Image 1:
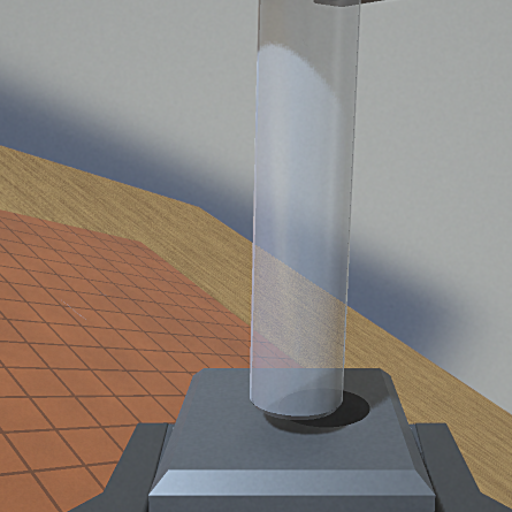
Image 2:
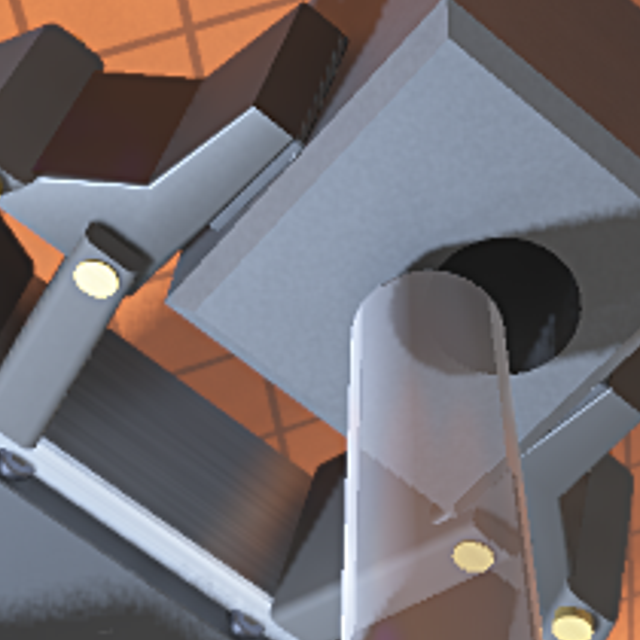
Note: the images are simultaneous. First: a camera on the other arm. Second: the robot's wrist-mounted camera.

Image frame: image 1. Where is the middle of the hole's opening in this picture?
(324, 406)
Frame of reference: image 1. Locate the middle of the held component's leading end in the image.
(295, 402)
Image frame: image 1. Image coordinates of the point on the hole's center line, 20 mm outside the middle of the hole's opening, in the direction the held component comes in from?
(325, 293)
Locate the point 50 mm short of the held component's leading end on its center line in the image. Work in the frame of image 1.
(306, 85)
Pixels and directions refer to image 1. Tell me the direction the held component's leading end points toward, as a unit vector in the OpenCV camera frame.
[-0.03, 0.99, 0.16]
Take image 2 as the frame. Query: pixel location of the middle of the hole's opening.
(503, 307)
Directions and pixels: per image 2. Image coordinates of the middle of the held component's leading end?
(427, 333)
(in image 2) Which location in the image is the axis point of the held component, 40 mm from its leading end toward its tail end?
(439, 578)
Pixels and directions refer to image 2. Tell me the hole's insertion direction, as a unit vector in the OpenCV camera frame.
[0.02, -0.43, 0.90]
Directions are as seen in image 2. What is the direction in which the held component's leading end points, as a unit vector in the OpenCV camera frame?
[-0.02, -0.43, 0.90]
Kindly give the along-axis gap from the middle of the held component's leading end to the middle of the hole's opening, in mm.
3 mm
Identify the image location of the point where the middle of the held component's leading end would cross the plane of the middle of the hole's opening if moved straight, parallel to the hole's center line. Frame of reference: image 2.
(428, 317)
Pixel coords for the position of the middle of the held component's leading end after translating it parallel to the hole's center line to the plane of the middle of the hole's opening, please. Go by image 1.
(295, 421)
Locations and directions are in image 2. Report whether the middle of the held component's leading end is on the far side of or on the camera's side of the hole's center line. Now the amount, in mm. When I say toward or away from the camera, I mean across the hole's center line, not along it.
far side, 1 mm
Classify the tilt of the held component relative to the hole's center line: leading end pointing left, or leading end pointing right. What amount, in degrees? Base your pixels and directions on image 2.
left, 2°
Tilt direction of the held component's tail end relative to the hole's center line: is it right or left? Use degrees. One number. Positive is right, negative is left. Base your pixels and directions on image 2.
2
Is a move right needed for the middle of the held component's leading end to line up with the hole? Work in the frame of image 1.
yes
